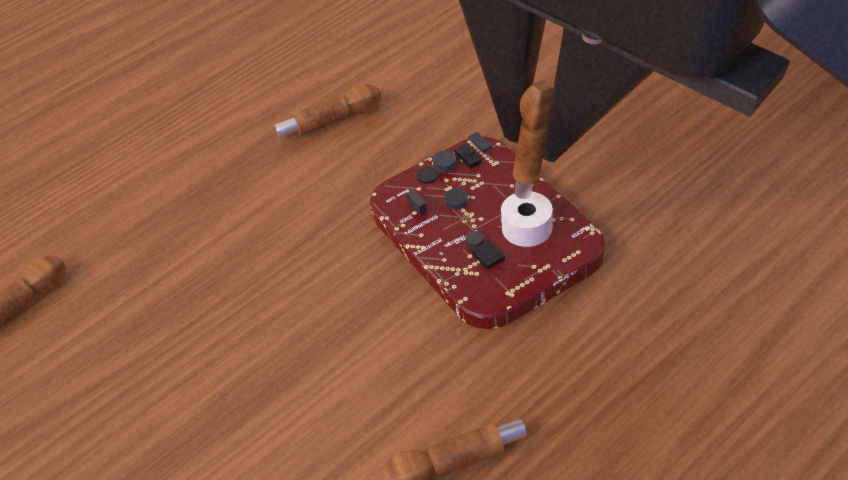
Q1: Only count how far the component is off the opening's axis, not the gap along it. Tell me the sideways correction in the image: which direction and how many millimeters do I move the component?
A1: Right, 1 mm
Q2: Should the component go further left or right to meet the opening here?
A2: right
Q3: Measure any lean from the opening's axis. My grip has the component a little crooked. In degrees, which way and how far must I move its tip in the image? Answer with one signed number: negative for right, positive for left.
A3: -8.7°
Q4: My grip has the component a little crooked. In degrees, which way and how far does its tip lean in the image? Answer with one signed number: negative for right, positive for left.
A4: 8.7°
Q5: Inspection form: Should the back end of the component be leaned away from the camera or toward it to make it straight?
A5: The back end should be leaned 3.2° toward the camera.
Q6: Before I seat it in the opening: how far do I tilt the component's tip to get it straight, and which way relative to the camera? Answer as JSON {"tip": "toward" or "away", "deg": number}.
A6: {"tip": "away", "deg": 3.2}
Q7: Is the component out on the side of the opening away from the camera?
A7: No
